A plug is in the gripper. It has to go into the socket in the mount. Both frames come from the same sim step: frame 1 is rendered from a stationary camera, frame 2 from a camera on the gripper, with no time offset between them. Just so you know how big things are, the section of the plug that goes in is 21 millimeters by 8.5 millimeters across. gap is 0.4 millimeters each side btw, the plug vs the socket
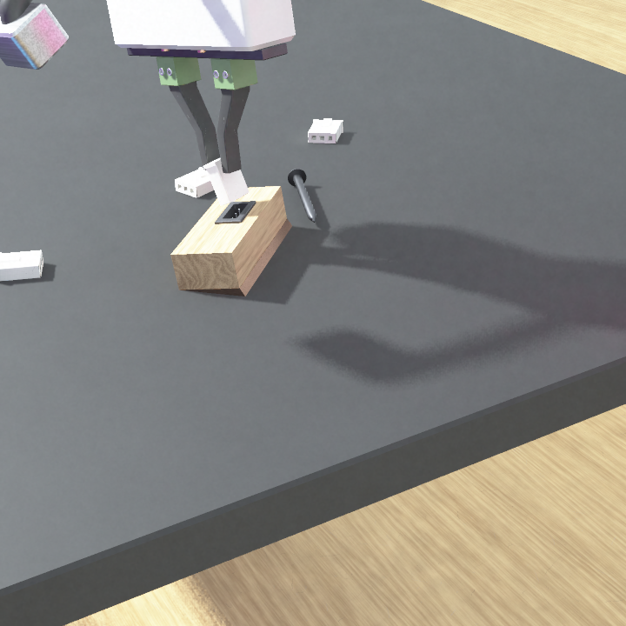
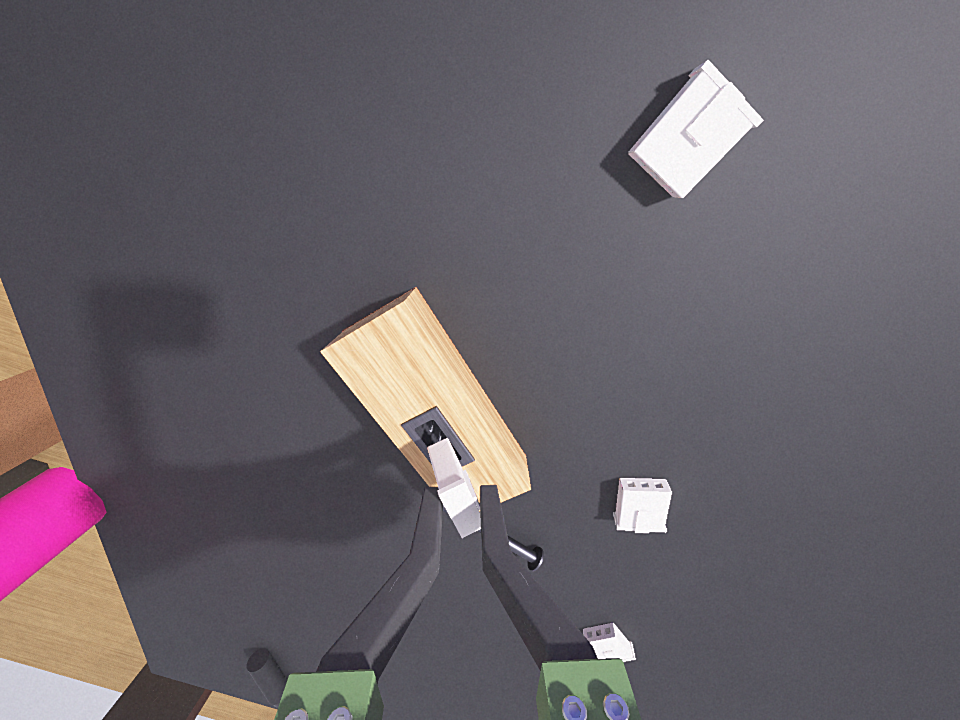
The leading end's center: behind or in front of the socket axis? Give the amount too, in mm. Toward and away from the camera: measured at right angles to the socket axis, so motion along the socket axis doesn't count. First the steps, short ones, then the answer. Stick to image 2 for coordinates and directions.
Image 2: leading end at [446, 461], socket at [438, 444]
Image 1: leading end at [235, 199], socket at [235, 210]
Let g be the gap along the axis, d the offset away from image 2's camera, and s the offset to the right in image 2
s ≈ 4.4 mm
In image 2 it looks 5.9 mm out along the axis: 0.6 g + 0.8 d - 0.02 s = 5.9
In image 1 it looks 6.8 mm out along the axis: 0.93 g + 0.16 d + 0.33 s = 6.8
Solving: g = 5.1 mm, d = 3.6 mm
Answer: behind, 3.6 mm
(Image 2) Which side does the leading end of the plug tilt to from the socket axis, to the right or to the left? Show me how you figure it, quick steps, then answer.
Leading end at [446, 461]
20 mm back along its center line: [459, 499]
If it were straight, that would be at [440, 500]
The difference has a component of 18.1 px to the right
At about 2.95 px/mm, that's 18.1 / 2.95 = 6.1 mm
Its rear end leans asin(6.1 / 20) = 18° that way, so its leading end points to the left
Answer: left
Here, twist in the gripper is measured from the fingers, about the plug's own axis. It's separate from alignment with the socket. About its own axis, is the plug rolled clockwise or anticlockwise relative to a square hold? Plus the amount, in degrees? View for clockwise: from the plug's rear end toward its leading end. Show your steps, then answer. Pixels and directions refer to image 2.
Across its leading end, its midline runs from [436, 466] to [456, 456]
Square in the fingers, that would run from [435, 463] to [457, 459]
So it's rolled about 18° anticlockwise
Answer: anticlockwise, 18°
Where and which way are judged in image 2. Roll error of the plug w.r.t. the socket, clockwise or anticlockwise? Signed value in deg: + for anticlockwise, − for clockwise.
-12
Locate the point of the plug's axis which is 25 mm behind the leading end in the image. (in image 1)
[219, 159]
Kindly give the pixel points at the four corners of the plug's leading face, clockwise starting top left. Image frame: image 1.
[220, 206], [239, 195], [250, 192], [231, 202]
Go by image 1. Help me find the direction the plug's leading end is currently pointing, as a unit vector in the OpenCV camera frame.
[0.36, 0.91, 0.21]
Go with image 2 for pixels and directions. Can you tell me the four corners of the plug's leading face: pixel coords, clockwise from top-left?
[426, 447], [447, 437], [465, 475], [445, 484]
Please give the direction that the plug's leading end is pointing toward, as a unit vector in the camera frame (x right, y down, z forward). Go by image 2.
[-0.29, -0.39, 0.87]
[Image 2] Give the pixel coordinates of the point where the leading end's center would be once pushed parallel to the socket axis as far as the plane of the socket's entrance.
[448, 453]
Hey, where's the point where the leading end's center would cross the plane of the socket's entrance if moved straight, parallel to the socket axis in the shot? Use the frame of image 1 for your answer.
[236, 207]
